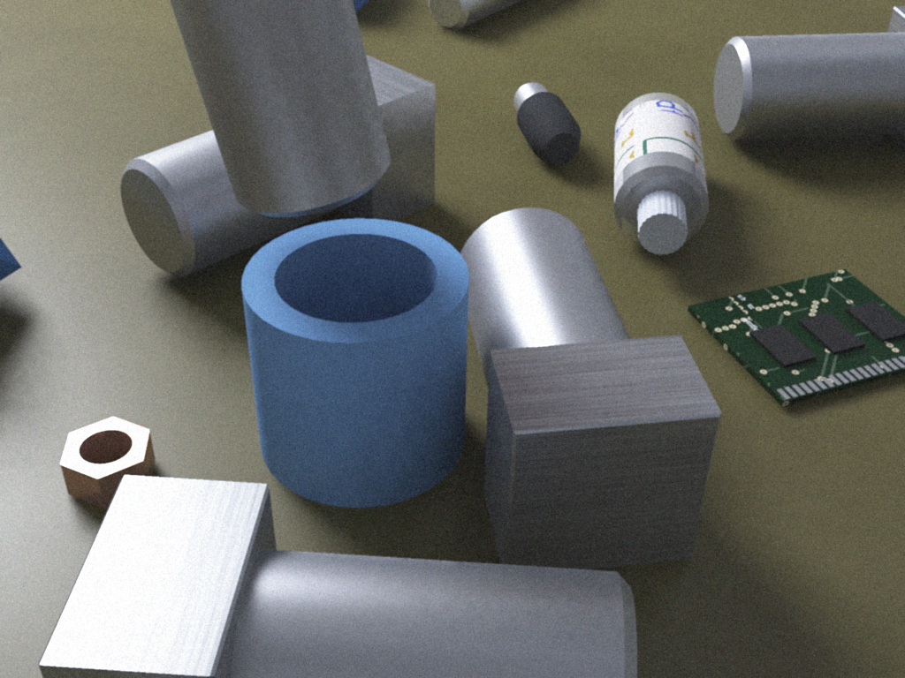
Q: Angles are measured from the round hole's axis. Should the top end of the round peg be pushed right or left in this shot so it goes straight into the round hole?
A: Right.
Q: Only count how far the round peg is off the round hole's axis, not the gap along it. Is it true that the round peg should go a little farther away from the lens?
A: No
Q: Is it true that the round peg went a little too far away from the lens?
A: Yes
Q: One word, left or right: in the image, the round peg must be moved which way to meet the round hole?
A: right
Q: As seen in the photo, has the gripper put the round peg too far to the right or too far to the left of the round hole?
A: It has put it too far to the left.
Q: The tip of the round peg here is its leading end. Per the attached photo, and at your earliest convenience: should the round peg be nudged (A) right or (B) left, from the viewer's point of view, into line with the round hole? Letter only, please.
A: A
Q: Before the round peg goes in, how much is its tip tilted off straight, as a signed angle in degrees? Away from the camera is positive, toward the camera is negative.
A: -4°
